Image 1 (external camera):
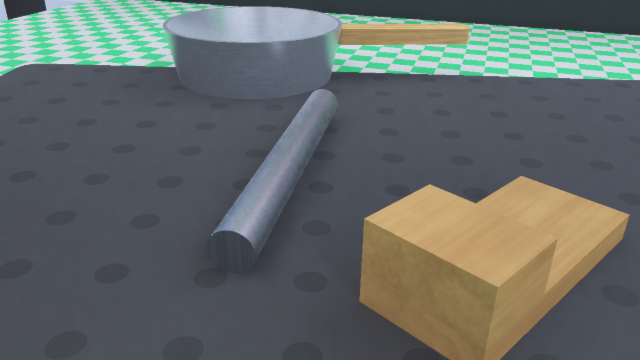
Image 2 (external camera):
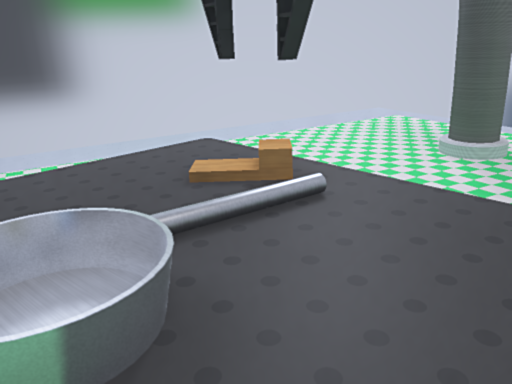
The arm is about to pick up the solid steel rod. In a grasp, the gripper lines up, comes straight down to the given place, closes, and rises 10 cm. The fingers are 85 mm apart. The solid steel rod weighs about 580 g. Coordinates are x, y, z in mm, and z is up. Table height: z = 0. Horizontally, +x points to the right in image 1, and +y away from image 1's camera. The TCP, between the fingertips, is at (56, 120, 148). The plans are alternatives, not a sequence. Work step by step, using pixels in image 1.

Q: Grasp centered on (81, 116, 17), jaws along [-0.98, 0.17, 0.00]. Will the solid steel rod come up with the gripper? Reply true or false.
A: Open fingertips: (219, 142) and (362, 154)
Their height above the table: 17 mm
Way in: clear.
The fingers overlap it by 5 mm from their tips.
They meet a corner or a slope.
That's too steep for friction to hold.
Answer: false

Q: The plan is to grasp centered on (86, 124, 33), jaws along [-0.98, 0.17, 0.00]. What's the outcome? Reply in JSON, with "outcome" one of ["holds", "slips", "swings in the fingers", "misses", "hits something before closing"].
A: Open fingertips: (229, 112) and (373, 123)
Their height above the table: 33 mm
Way in: clear.
Between the pads: nothing. They close 11 mm short of it.
Answer: {"outcome": "misses"}
